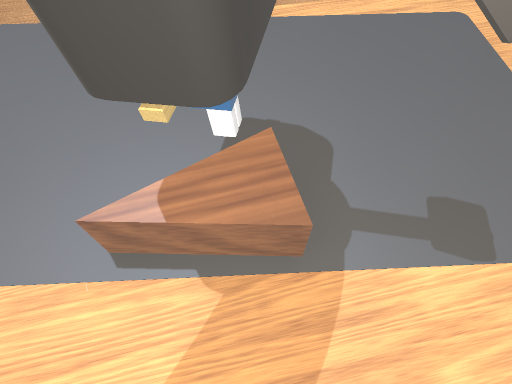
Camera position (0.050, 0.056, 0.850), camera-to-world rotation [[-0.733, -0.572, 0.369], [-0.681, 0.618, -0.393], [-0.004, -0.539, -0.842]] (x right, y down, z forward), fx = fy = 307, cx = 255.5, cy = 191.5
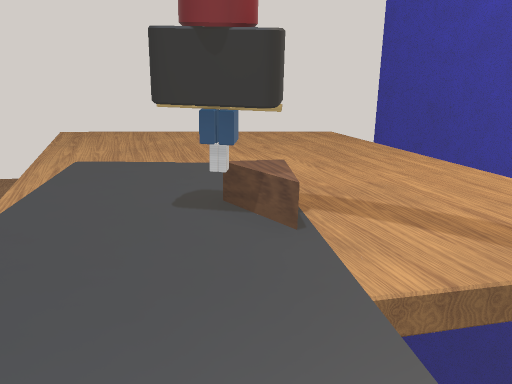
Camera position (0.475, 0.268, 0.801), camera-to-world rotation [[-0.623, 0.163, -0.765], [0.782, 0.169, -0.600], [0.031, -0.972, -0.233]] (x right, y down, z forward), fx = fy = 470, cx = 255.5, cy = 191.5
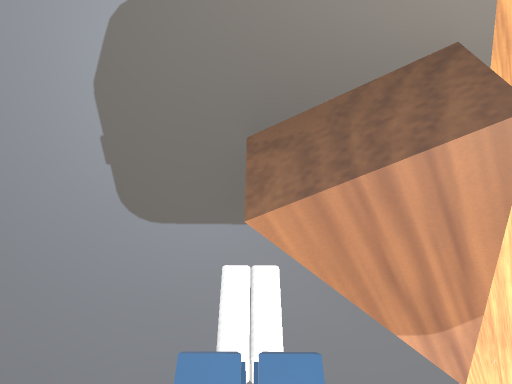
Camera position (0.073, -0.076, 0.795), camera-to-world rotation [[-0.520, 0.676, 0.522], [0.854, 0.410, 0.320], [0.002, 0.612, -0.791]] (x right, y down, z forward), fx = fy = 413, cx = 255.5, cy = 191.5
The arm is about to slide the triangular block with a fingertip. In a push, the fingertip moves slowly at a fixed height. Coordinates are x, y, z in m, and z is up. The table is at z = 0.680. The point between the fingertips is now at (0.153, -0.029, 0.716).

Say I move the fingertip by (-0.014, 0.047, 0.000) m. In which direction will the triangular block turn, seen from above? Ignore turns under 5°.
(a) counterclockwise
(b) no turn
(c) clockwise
a

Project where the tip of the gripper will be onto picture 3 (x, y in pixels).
(404, 305)

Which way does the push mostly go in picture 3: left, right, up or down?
right

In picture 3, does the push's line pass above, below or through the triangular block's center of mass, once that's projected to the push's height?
Below it

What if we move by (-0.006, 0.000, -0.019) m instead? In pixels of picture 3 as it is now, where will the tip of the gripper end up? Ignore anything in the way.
(261, 220)

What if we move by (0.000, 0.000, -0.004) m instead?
(250, 269)

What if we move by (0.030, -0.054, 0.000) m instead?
(32, 273)

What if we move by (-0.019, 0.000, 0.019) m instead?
(292, 296)

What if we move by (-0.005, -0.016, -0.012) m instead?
(214, 219)
